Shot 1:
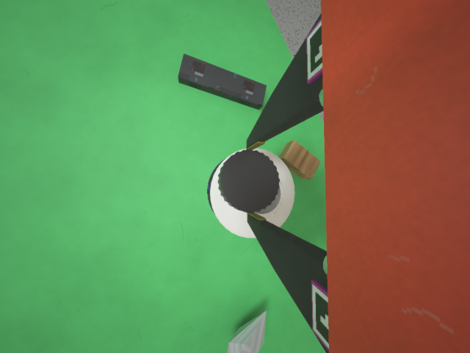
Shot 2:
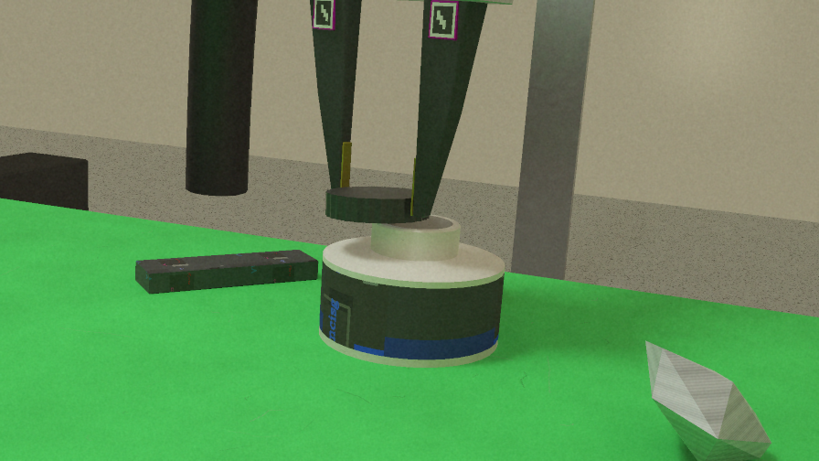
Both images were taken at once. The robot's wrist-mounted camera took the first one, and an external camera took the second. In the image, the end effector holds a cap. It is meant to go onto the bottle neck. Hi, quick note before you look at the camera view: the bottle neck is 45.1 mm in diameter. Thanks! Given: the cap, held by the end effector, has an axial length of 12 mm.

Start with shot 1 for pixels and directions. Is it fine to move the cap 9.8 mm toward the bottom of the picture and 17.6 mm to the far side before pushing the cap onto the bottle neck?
No. Swing the cap's tail end 4 deg toward the bottom of the picture, pivoting on its leading end. Then make that move, and guide it straight on.
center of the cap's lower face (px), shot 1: (246, 181)
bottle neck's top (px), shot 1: (262, 193)
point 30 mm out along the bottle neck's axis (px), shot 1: (279, 196)
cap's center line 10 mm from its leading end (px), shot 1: (250, 180)
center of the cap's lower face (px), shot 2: (377, 215)
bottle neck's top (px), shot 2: (416, 221)
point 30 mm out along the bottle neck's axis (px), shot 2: (420, 162)
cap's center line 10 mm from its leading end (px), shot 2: (378, 196)
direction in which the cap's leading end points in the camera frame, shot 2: [-0.03, 0.99, 0.16]
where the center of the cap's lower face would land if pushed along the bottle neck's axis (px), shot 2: (377, 219)
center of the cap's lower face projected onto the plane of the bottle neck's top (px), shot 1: (245, 181)
